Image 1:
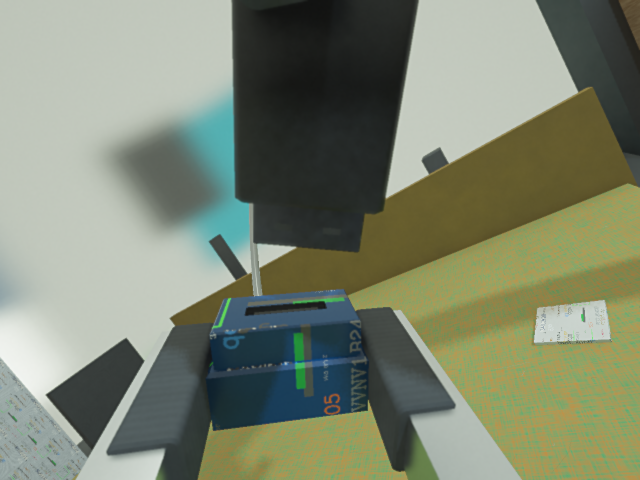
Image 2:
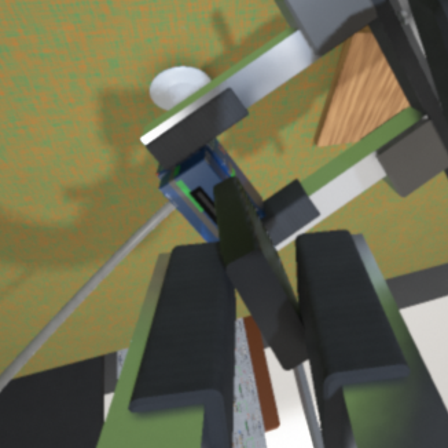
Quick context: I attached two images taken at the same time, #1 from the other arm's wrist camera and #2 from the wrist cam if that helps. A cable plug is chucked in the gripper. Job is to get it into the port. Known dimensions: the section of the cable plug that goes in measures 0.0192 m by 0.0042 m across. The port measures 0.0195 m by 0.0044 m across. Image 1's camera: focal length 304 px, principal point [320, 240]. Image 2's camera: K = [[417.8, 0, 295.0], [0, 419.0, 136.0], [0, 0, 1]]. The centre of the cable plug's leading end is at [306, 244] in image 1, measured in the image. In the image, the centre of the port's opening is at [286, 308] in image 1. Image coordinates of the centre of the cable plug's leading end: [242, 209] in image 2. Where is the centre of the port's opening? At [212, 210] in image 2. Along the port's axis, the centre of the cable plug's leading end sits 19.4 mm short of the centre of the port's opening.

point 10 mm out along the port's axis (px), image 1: [283, 269]
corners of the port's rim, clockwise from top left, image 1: [246, 307], [324, 300], [327, 308], [244, 316]
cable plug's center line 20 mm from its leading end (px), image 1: [315, 130]
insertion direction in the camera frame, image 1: [0.03, 0.97, 0.25]
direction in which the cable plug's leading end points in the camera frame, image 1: [-0.09, 0.93, 0.37]
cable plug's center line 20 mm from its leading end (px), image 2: [252, 241]
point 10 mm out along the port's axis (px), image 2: [212, 227]
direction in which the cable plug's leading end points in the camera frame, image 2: [-0.23, -0.20, 0.95]
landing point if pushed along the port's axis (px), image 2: [239, 178]
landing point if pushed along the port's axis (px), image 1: [310, 337]
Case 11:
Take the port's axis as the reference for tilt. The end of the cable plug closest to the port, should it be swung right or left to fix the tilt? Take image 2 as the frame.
It should be swung right.
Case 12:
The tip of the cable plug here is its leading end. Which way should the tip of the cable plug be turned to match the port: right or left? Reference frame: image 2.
Right
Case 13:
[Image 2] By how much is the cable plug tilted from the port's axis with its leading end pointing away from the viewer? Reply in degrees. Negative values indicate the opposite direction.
9
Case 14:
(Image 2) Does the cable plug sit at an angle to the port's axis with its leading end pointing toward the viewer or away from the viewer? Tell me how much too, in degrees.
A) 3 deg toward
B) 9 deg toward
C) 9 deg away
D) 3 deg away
C
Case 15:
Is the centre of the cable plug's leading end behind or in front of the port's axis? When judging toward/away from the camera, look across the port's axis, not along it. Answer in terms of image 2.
in front
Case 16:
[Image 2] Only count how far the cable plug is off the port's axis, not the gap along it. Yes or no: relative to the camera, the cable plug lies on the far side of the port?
No
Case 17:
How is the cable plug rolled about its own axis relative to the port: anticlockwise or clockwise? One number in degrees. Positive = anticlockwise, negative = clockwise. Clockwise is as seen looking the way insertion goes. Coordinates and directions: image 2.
-9
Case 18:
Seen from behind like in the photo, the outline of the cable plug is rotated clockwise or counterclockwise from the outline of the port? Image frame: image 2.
clockwise
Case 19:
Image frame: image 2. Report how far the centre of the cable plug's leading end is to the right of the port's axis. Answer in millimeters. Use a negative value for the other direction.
9
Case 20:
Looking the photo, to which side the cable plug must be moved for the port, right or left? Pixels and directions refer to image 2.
Left
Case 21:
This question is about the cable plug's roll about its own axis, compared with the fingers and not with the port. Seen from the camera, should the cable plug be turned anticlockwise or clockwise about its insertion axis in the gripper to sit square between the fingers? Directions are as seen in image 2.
Clockwise
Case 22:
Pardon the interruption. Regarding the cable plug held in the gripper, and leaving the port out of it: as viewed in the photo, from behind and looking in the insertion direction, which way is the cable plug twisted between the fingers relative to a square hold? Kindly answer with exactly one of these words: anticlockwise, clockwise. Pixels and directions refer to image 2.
anticlockwise
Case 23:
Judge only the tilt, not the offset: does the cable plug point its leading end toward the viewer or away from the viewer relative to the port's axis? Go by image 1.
away
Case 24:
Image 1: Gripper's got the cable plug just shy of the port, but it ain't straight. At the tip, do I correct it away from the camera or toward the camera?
Toward
